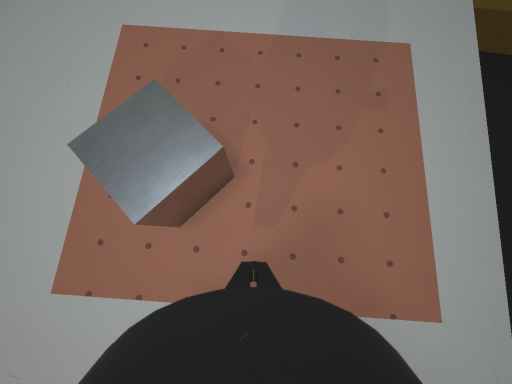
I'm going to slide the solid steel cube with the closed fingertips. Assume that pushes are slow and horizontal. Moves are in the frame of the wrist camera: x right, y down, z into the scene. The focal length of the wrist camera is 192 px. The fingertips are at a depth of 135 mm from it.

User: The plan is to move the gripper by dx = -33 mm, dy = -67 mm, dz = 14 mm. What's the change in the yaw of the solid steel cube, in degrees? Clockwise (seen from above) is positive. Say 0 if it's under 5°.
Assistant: -12
